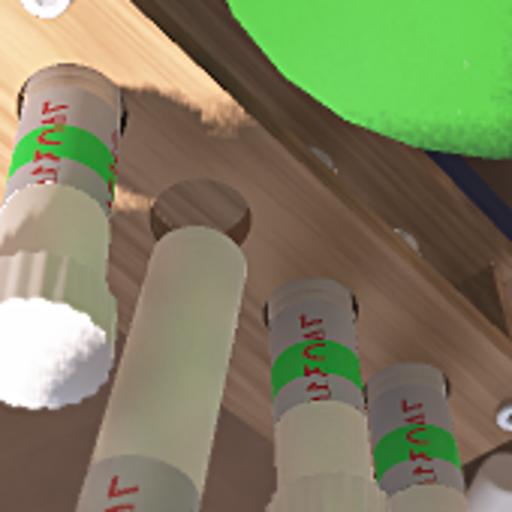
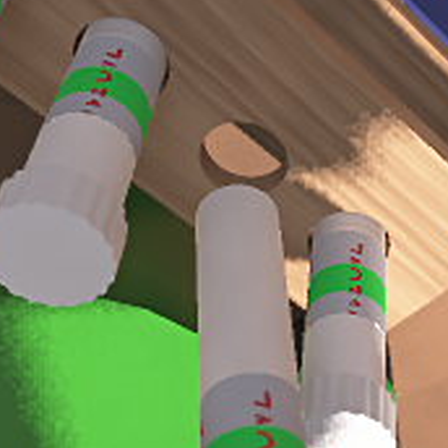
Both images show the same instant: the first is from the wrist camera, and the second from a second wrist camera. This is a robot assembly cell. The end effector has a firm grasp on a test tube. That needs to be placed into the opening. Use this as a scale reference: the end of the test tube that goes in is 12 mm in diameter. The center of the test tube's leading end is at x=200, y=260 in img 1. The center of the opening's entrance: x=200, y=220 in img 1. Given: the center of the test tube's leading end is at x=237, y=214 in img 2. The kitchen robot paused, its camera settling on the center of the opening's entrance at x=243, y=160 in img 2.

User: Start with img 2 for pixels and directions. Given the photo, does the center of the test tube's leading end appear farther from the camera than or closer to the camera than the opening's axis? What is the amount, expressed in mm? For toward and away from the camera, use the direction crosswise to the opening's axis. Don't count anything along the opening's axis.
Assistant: 2.1 mm farther
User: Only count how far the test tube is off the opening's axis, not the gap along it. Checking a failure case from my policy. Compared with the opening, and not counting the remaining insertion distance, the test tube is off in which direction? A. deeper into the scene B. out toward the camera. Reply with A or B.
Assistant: A
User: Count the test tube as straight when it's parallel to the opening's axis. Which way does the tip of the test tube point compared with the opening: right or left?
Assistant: Left
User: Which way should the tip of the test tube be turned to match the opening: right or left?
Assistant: Right
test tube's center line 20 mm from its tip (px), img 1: x=172, y=372
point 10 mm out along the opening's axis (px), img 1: x=200, y=269
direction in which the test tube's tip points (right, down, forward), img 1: [0.15, -0.71, 0.69]
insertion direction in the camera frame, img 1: [0.00, -0.72, 0.69]
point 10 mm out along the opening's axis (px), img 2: x=236, y=199
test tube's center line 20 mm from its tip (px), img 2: x=243, y=307
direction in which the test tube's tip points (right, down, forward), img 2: [-0.15, -0.68, 0.72]
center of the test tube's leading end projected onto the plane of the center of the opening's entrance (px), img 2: x=244, y=171
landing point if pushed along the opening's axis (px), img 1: x=200, y=207
